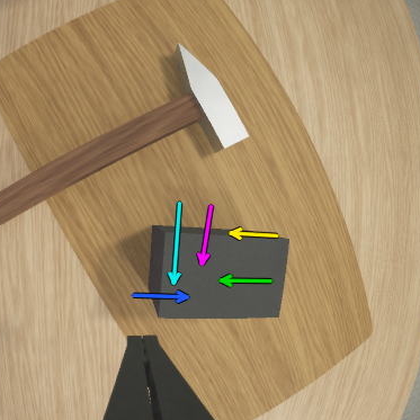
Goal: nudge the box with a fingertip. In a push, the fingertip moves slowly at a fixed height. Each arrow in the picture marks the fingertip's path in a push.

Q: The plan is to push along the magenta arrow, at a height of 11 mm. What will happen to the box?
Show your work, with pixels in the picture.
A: The push goes from (211, 206) to (202, 263).
In the picture, it goes mostly down.
The center of mass is at (211, 267). Projected to the push's height, it's at (201, 260).
The push's line passes through the center of mass.
Pushing down, through the center of mass, slides it with almost no turn.
Answer: It slides along with almost no turn.
